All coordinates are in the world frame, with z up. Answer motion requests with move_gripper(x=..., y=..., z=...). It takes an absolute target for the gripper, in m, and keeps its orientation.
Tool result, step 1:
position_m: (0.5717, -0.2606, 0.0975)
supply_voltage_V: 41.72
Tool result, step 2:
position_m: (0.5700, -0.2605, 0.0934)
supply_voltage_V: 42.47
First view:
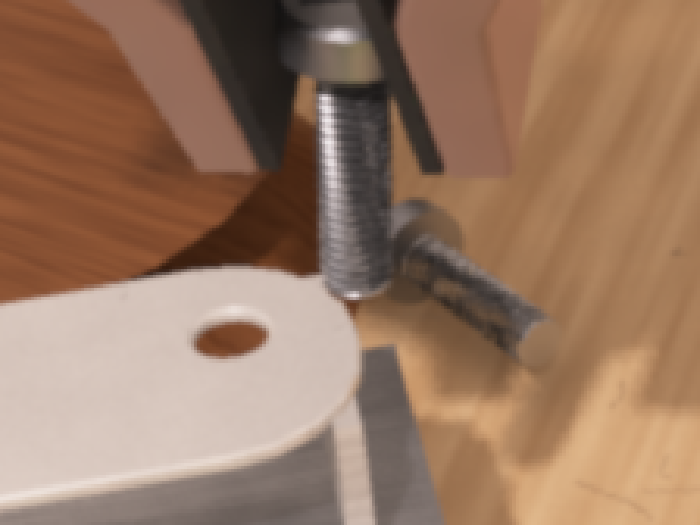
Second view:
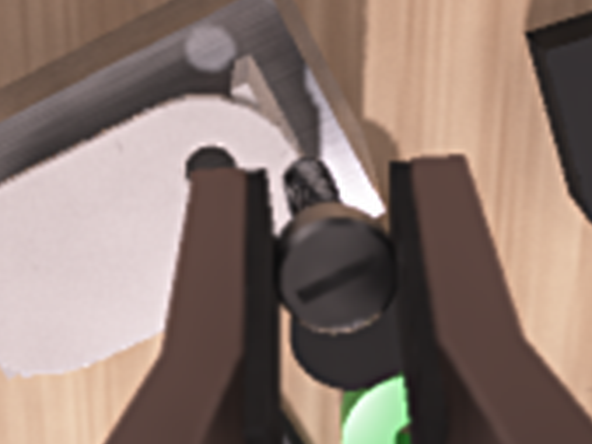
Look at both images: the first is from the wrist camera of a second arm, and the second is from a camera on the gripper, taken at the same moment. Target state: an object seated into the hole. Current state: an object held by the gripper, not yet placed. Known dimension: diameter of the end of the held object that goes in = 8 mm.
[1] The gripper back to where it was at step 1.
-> move_gripper(x=0.5717, y=-0.2606, z=0.0975)
